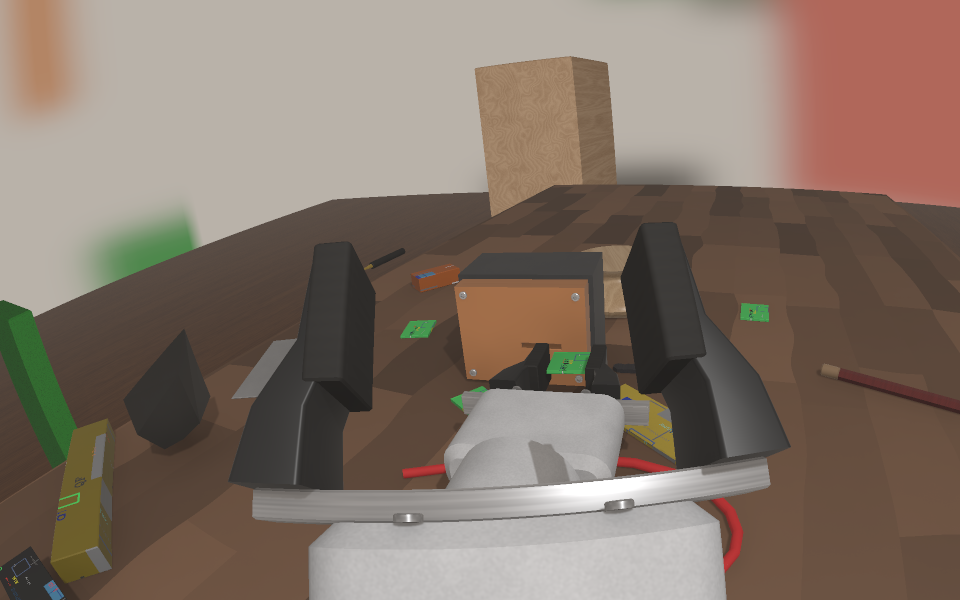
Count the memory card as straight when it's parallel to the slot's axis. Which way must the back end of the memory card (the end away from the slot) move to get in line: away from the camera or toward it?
Away from the camera

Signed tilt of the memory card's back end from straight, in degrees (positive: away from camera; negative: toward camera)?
-9°

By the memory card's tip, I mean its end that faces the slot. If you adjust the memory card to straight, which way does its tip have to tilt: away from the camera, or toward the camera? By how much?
Toward the camera, 9 degrees

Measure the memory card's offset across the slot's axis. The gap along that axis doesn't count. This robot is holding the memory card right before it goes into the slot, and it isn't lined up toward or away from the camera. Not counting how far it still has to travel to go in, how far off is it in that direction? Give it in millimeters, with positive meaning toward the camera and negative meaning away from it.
+8.2 mm

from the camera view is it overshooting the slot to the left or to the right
to the right
